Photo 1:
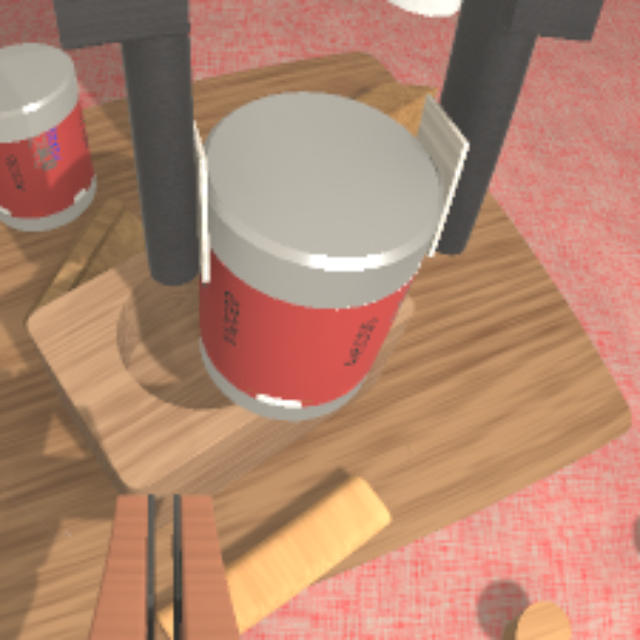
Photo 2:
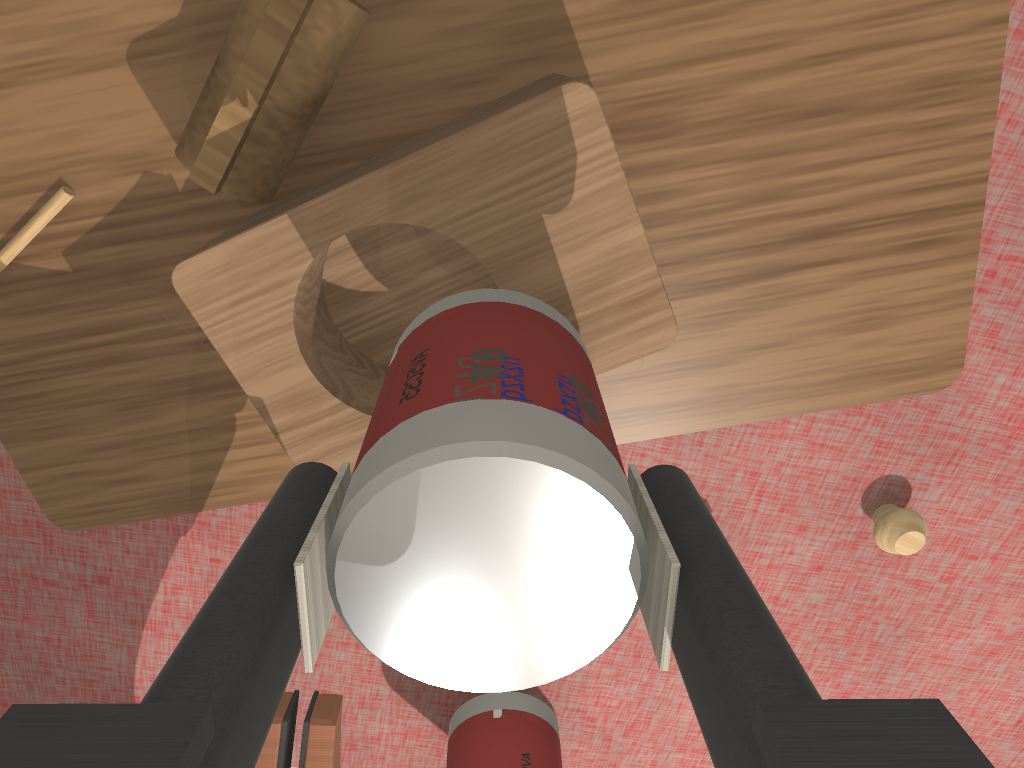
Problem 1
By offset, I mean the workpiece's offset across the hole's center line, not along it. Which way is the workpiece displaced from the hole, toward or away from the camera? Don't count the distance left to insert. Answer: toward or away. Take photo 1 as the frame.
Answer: toward

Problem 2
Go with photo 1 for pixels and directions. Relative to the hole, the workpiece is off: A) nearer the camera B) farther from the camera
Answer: A

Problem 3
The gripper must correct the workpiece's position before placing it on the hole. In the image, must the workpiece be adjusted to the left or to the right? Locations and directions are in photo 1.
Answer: To the left
